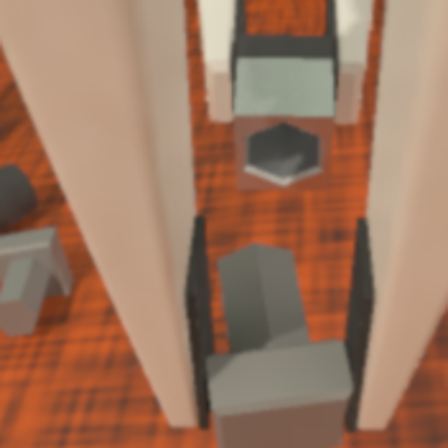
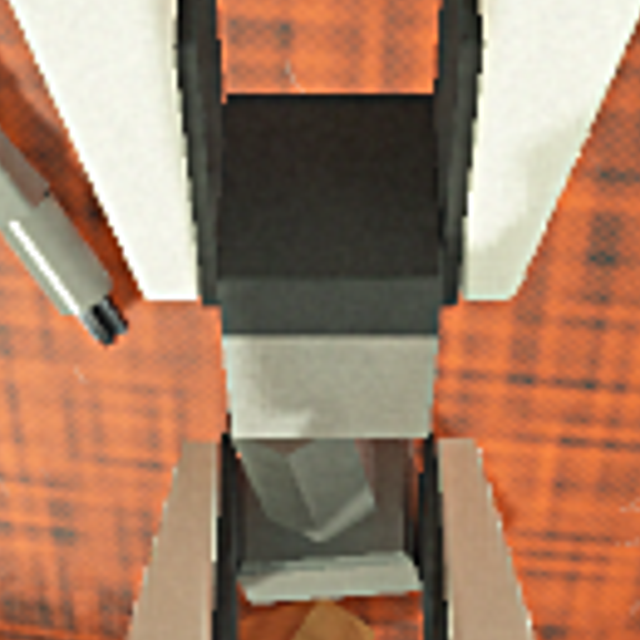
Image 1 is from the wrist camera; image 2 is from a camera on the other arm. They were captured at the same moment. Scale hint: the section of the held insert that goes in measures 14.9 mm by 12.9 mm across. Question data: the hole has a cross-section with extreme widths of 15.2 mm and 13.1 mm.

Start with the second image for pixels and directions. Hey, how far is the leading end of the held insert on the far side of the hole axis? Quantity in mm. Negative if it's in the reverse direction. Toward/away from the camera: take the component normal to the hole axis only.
+8
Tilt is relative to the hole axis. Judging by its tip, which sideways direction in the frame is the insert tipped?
Left
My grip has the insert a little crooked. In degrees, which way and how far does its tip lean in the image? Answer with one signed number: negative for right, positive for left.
9°
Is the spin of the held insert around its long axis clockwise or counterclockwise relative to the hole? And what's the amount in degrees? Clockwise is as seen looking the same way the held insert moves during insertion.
0°
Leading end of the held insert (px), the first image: x=255, y=267
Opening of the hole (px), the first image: x=283, y=154
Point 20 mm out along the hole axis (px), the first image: x=282, y=239
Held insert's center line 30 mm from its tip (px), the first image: x=281, y=422
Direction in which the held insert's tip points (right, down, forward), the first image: [-0.15, -0.89, 0.42]
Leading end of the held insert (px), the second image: x=287, y=394
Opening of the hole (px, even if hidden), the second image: x=330, y=346
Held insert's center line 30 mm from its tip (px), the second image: x=333, y=516
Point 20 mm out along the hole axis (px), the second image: x=331, y=453
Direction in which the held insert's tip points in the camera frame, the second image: [-0.15, -0.61, -0.78]
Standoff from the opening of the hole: 20 mm
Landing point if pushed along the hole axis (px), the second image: x=281, y=281
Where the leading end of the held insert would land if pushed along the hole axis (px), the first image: x=258, y=181
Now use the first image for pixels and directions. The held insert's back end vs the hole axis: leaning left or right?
Right
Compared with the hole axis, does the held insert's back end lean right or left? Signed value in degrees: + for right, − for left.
+9
